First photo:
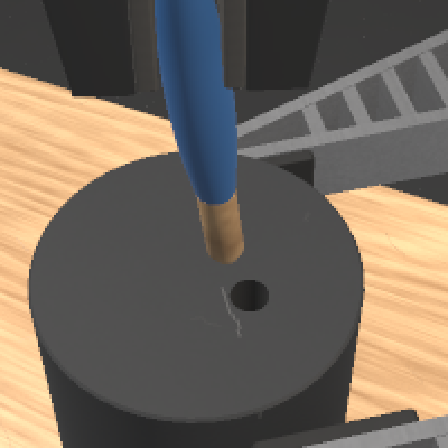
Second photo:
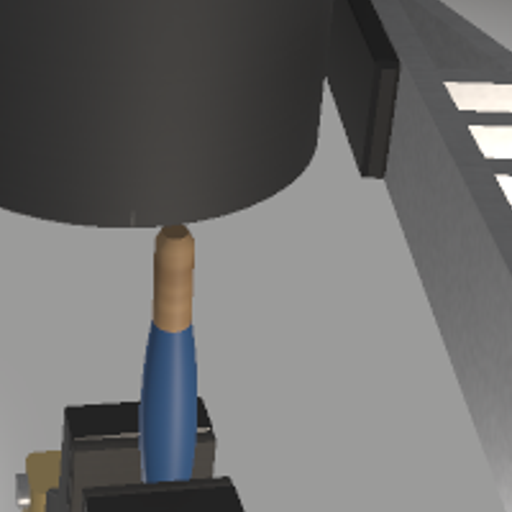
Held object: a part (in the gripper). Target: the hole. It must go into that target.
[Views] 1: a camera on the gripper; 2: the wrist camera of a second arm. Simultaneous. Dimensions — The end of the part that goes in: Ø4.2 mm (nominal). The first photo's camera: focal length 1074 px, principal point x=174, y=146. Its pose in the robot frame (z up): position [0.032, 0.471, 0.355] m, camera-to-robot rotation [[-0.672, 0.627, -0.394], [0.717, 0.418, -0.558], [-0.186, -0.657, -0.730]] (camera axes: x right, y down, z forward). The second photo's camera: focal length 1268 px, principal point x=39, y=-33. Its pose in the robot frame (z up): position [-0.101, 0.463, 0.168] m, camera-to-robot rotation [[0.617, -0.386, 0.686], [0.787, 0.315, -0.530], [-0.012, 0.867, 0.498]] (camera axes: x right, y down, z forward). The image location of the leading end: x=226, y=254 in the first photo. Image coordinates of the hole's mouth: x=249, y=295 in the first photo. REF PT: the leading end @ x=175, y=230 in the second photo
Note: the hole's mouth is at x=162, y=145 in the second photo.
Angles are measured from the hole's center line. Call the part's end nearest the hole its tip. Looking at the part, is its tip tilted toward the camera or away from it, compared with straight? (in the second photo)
toward
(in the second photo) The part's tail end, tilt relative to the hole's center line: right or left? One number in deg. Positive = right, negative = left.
1
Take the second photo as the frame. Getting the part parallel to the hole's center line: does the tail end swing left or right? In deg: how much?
1° left
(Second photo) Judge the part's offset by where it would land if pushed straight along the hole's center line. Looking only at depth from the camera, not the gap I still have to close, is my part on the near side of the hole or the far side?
It's on the far side.
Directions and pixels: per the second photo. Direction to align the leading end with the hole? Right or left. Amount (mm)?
1.8 mm left
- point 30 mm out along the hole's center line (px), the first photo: x=252, y=123
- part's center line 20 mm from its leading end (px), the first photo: x=206, y=139
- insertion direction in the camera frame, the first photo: [0.04, 0.69, 0.72]
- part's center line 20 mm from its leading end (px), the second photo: x=170, y=373
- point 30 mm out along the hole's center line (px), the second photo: x=147, y=392
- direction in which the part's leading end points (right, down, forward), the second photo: [-0.02, -0.89, -0.46]
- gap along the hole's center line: 11.9 mm
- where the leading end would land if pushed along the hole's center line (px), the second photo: x=182, y=129
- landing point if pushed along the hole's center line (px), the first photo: x=227, y=314
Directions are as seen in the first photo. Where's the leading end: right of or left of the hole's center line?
left
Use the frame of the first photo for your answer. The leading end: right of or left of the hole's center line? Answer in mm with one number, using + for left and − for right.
2.7
